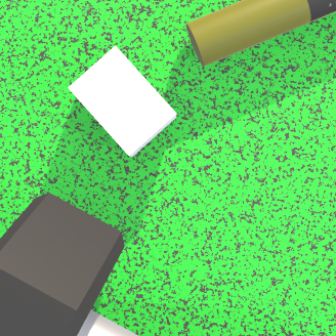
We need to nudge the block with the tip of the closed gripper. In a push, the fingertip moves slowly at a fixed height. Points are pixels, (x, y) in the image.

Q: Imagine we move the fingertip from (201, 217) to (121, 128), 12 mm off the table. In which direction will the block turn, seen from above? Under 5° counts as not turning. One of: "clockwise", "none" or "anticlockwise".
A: clockwise
